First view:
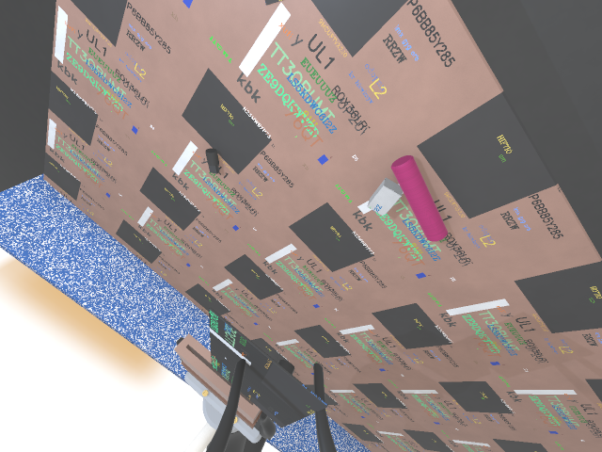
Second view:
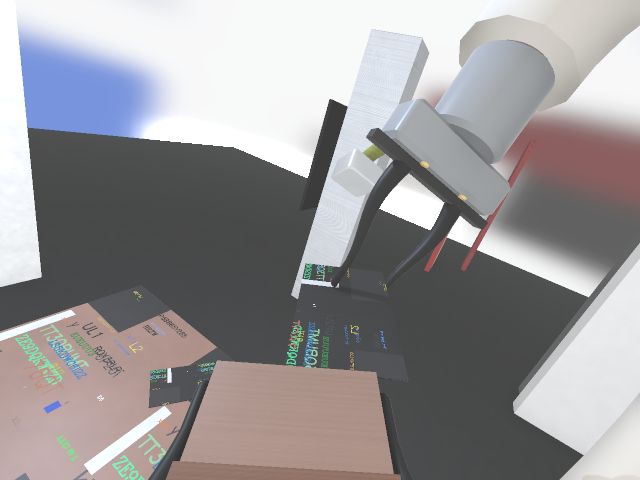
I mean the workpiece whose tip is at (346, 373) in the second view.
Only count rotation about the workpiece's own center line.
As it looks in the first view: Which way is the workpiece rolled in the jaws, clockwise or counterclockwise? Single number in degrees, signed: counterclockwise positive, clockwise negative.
-32
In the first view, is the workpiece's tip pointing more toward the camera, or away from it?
away
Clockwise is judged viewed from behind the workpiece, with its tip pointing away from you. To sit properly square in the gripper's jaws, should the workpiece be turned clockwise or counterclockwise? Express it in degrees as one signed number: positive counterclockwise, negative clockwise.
32
